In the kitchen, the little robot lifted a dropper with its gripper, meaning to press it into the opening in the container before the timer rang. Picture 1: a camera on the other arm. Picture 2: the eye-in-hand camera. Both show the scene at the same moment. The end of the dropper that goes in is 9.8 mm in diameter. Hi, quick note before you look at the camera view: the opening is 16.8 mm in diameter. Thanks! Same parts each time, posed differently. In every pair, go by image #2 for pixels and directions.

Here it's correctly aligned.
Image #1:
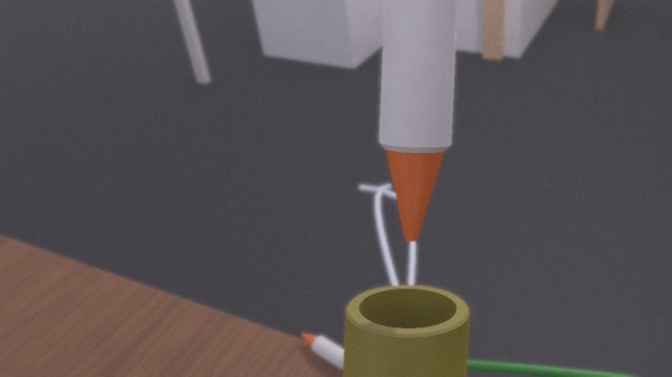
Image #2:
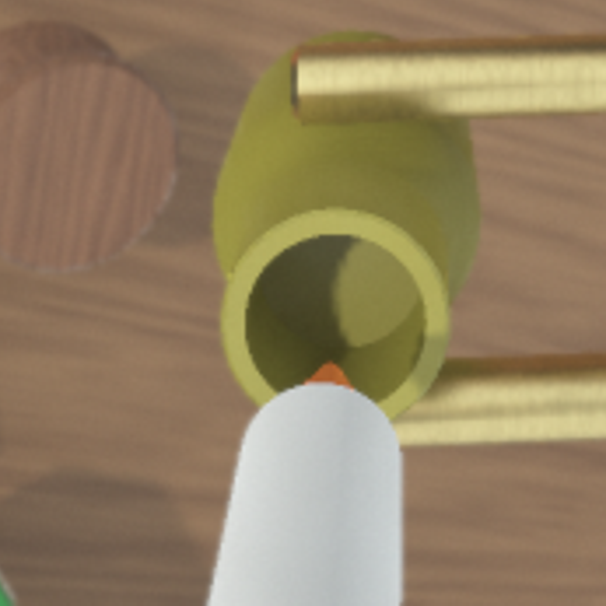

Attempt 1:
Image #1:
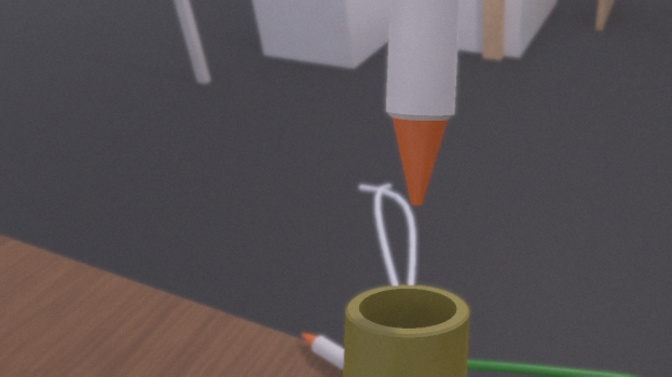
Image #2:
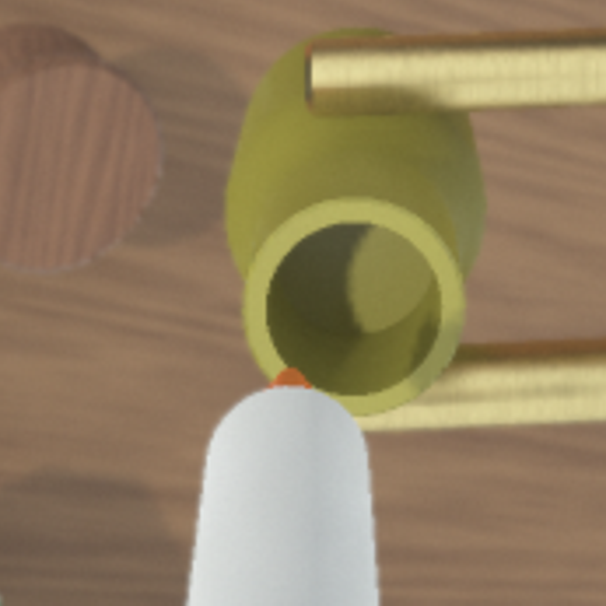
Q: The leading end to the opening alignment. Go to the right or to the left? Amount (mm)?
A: right, 5 mm
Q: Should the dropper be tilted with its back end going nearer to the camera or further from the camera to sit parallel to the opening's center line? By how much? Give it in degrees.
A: further, 0.3 degrees
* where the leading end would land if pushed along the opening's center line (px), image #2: (297,308)
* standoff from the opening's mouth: 17 mm

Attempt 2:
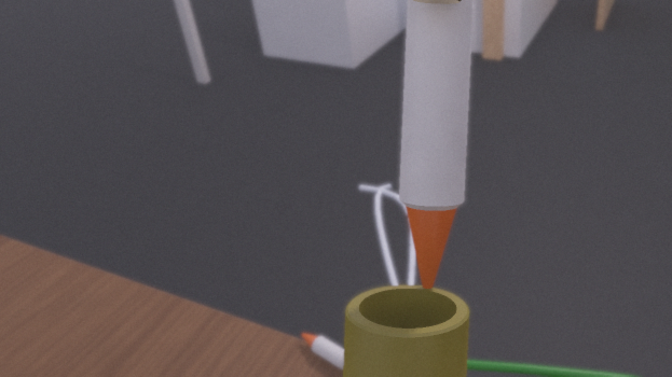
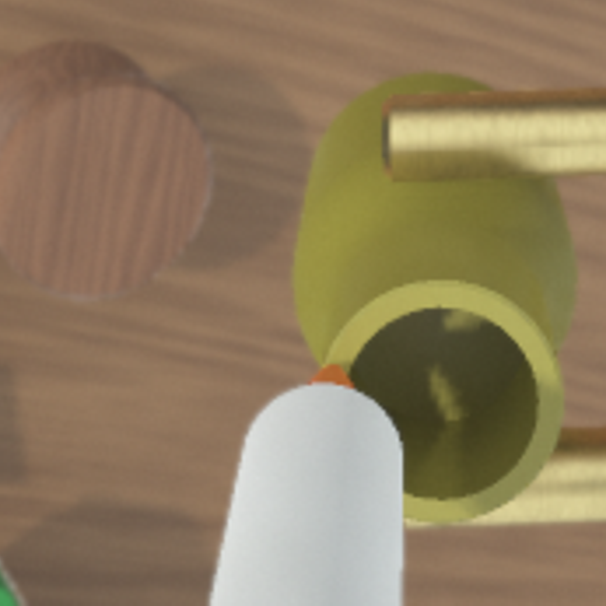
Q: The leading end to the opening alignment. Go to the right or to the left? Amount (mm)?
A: right, 9 mm
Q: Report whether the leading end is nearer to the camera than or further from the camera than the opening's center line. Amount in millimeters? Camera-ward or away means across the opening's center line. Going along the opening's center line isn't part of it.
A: nearer, 2 mm
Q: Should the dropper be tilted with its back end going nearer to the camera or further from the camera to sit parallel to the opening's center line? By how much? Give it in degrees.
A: 0.0 degrees
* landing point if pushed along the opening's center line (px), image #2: (332,374)
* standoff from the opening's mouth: 0 mm

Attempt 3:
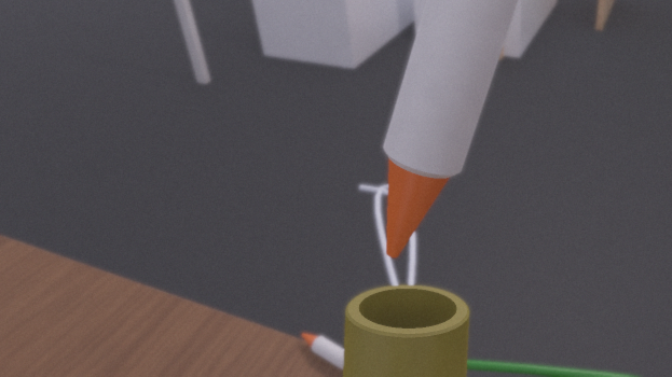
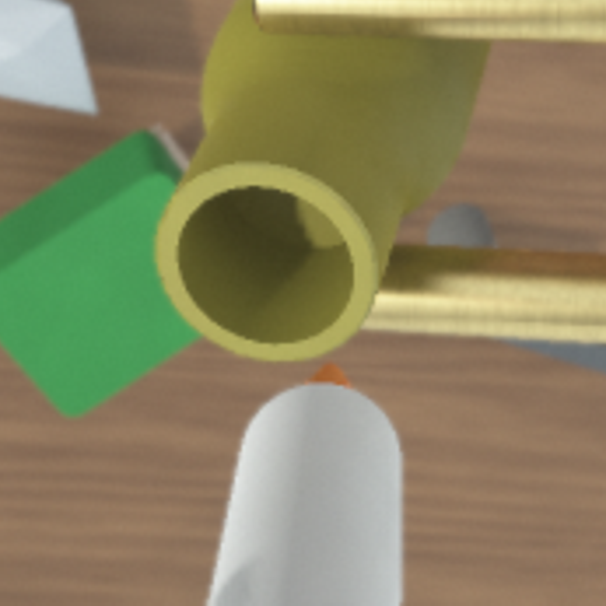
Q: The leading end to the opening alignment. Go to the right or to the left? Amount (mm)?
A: left, 9 mm
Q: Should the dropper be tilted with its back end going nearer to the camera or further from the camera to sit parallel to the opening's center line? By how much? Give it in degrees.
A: further, 17.7 degrees
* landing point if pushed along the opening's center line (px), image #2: (357,292)
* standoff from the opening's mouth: 12 mm

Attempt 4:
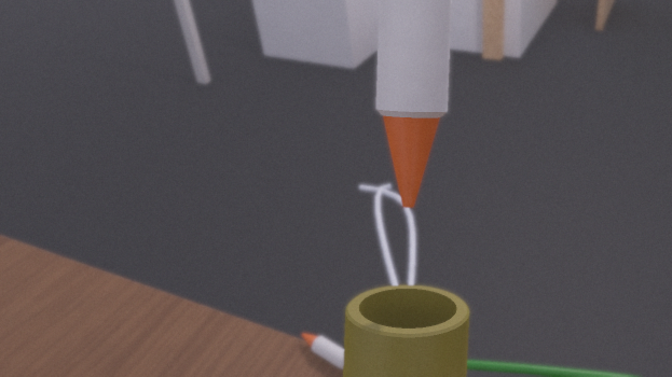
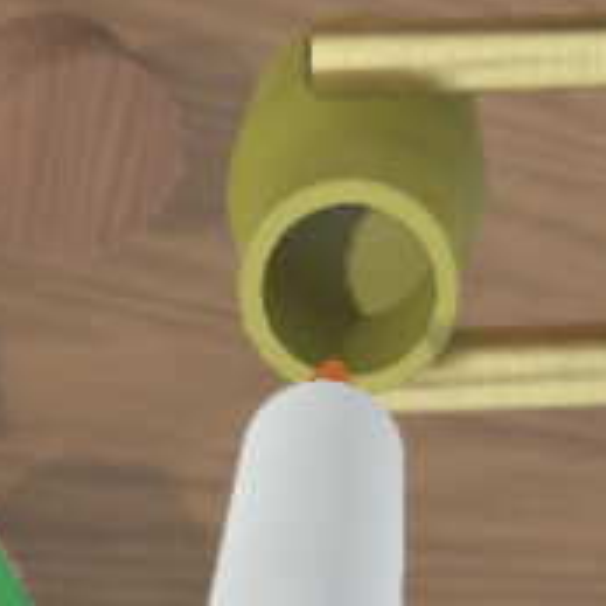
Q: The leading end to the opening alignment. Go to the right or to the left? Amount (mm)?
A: right, 1 mm
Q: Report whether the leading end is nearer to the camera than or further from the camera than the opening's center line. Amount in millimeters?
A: further, 1 mm
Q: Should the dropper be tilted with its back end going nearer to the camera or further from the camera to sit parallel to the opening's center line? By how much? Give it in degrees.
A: nearer, 0.4 degrees
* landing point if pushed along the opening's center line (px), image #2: (340,298)
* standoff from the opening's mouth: 17 mm
